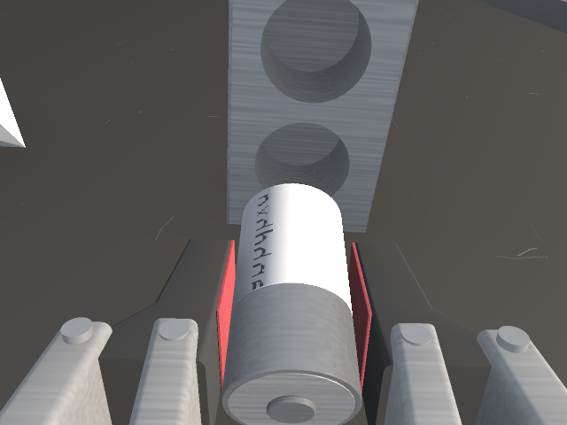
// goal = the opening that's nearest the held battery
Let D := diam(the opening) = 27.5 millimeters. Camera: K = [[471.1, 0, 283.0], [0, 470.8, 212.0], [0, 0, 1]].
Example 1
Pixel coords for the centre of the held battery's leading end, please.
(291,221)
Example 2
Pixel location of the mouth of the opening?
(302,166)
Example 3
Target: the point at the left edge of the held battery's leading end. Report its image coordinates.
(242,222)
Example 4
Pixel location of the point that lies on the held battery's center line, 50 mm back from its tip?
(291,406)
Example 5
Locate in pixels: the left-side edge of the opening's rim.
(254,168)
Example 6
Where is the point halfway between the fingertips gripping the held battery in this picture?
(291,278)
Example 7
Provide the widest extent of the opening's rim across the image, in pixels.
95 px
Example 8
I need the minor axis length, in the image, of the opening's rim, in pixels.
82 px
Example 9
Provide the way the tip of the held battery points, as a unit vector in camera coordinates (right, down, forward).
[0.01, -0.67, 0.74]
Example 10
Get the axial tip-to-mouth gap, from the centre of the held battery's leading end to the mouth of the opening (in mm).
19 mm
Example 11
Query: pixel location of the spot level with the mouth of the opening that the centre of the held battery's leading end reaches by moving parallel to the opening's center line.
(290,182)
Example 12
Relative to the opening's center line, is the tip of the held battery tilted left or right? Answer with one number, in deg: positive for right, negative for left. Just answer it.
1
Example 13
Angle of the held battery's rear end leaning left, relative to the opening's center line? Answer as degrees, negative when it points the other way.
1
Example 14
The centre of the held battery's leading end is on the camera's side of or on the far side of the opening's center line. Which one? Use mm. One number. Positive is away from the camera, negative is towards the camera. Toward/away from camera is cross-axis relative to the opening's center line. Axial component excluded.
5
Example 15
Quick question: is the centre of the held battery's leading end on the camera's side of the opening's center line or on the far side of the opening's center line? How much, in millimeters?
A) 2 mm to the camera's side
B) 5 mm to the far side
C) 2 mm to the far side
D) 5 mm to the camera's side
B
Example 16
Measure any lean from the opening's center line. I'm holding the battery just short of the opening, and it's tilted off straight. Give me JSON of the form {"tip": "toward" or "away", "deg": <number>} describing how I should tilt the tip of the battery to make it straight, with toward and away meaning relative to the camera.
{"tip": "away", "deg": 6}
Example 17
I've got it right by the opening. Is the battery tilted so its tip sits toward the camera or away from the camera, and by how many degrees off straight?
Tip toward the camera, 6°
